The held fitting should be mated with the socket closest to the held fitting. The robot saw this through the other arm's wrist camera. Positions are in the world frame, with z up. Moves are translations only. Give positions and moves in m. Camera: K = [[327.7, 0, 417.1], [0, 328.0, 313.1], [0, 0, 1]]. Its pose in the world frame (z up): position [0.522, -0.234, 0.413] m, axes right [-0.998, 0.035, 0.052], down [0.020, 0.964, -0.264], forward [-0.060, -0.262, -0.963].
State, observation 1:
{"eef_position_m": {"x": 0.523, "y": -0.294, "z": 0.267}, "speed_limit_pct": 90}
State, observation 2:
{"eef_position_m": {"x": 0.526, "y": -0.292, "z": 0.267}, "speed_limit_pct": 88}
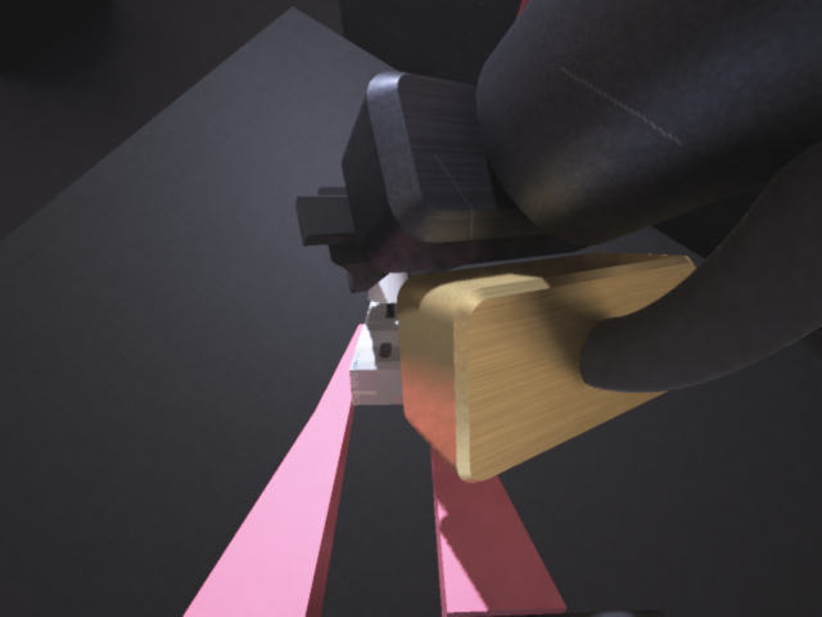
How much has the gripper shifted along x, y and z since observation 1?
{"x": 0.003, "y": 0.002, "z": 0.000}
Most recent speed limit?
88%
